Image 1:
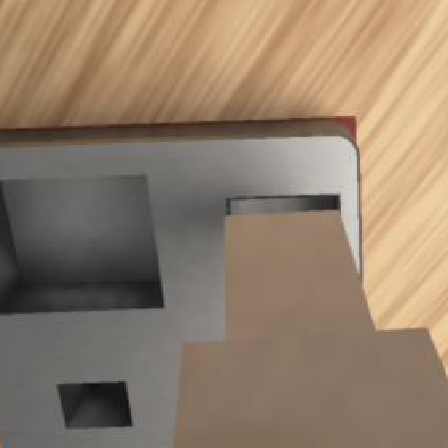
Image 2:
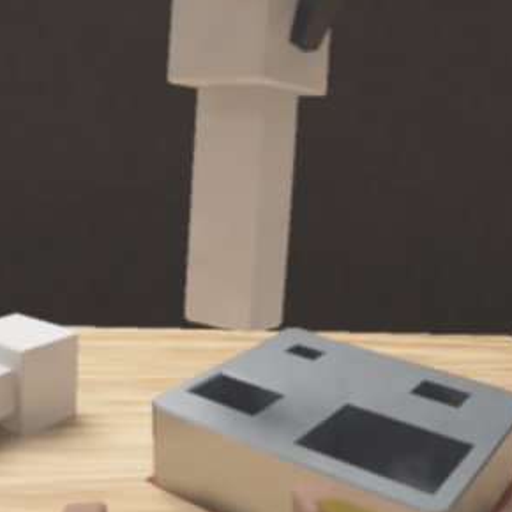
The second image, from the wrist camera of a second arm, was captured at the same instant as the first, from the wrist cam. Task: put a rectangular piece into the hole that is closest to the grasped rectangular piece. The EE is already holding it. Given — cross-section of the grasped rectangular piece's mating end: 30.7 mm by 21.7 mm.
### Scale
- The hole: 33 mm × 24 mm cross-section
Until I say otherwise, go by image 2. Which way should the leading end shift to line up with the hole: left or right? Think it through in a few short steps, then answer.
Leading end at (232, 323), hole at (236, 392)
Gap along the axis ≈ 31.2 mm
Pushed straight in, it lands at (230, 394)
Its miss has a component of 5.8 px left
Scale that way ≈ 2.45 px/mm
Offset = 5.8 / 2.45 = 2.4 mm
=> right

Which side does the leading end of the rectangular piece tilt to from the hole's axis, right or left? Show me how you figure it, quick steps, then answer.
Leading end at (232, 323)
50 mm back along its center line: (241, 194)
If it were straight, that would be at (235, 197)
The difference has a component of 5.8 px right
At about 2.67 px/mm, that's 5.8 / 2.67 = 2.2 mm
Its back end leans asin(2.2 / 50) = 3° that way, so its leading end points left
=> left

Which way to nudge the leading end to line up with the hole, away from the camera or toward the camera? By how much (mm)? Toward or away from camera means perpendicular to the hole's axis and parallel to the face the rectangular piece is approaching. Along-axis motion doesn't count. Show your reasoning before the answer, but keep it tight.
Image 2: leading end at (232, 323), hole at (236, 392)
Image 1: leading end at (284, 250), hole at (286, 238)
Let g be the gap along the axis, d the offset away from image 2's camera, and s the offset to the right in image 2
s ≈ -2.4 mm
In image 2 it looks 26.7 mm out along the axis: 0.89 g + 0.45 d = 26.7
In image 1 it looks -0.2 mm across the axis (right is positive): 0.7 d - 0.72 s = -0.2
Solving: g = 31.4 mm, d = -2.8 mm
=> away, 2.8 mm

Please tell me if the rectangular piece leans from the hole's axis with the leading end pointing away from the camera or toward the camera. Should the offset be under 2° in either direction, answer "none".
toward

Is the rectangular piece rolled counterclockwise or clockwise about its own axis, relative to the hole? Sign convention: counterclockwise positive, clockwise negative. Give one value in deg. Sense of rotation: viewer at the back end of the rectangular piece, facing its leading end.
0
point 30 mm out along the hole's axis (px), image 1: (284, 262)
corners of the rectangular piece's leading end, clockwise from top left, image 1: (229, 218), (334, 213), (335, 280), (236, 285)
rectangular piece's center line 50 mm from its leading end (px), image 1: (296, 334)
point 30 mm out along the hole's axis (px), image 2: (238, 323)
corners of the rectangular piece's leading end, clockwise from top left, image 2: (189, 320), (219, 314), (276, 326), (247, 333)
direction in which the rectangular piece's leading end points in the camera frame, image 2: [-0.06, 0.97, 0.22]
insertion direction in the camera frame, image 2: [-0.01, 0.93, 0.38]
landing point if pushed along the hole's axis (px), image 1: (286, 227)

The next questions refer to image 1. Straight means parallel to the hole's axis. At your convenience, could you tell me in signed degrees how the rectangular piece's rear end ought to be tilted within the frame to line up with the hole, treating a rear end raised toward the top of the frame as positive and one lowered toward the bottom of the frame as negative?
+9°

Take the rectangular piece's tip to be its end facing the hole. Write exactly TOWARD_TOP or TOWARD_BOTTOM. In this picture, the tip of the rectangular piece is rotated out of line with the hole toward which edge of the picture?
TOWARD_TOP
